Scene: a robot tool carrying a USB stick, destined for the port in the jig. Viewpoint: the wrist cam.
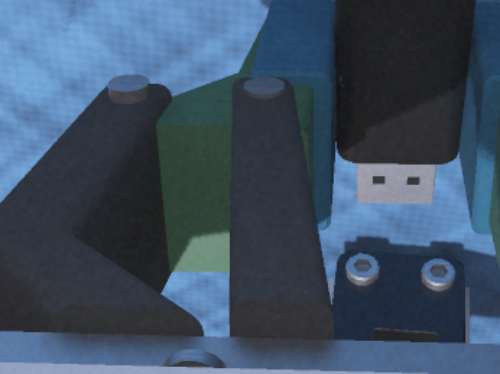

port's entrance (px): (404, 341)
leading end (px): (394, 193)
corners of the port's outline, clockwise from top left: (372, 327), (437, 332), (436, 354), (371, 349)
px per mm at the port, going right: 5.2
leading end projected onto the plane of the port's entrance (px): (386, 340)
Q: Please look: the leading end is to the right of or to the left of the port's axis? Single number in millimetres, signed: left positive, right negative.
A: +3.4
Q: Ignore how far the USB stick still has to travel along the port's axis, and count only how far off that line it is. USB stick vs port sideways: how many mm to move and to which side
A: 3.4 mm, right
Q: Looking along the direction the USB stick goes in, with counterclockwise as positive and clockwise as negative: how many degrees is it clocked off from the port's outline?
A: 3°
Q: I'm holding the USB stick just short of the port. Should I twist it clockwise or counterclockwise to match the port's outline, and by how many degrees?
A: Clockwise, 3 degrees.
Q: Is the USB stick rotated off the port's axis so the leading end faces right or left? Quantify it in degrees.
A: 0°
